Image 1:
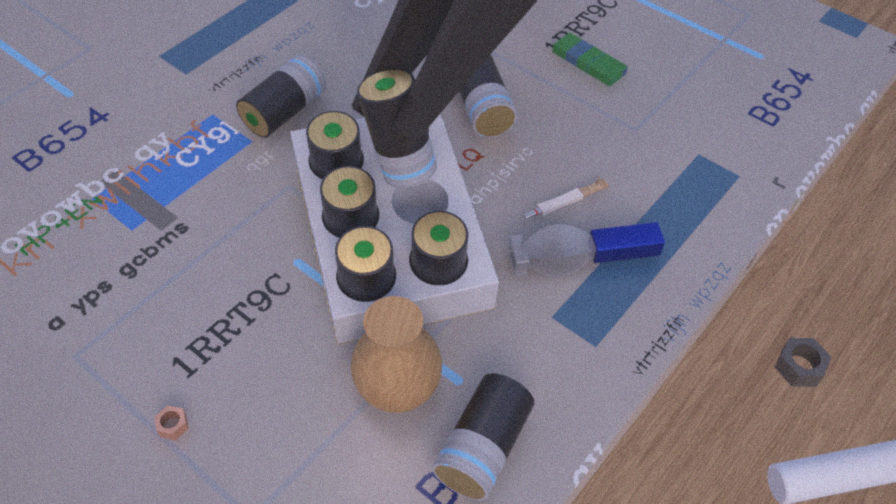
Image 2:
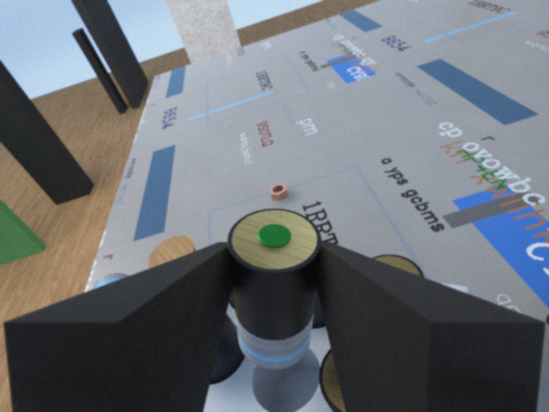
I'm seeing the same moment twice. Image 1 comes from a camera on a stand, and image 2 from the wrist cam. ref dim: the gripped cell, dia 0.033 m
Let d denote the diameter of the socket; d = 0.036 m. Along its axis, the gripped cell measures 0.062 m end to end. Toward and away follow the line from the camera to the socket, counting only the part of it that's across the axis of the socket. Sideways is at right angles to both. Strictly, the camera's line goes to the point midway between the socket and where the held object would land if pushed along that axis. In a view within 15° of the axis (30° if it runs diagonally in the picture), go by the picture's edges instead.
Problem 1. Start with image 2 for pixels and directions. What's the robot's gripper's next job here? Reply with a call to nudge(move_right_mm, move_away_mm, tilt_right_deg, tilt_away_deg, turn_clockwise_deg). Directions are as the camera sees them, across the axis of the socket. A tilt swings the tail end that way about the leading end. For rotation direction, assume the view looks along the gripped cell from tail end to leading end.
nudge(-6.4, -0.8, -17, 11, 0)
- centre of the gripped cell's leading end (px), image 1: (410, 170)
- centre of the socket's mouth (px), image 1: (420, 200)
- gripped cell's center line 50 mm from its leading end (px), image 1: (390, 101)
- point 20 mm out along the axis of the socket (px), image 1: (420, 182)
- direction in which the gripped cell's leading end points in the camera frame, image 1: [0.19, 0.72, 0.67]
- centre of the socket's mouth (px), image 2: (285, 375)
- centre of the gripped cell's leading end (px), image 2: (274, 334)
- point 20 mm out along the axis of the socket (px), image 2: (271, 355)
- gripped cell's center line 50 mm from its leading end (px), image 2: (274, 258)
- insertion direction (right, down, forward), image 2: [0.34, 0.74, 0.58]
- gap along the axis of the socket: 29.7 mm
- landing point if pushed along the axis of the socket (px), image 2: (294, 365)
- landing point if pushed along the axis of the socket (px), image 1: (410, 199)
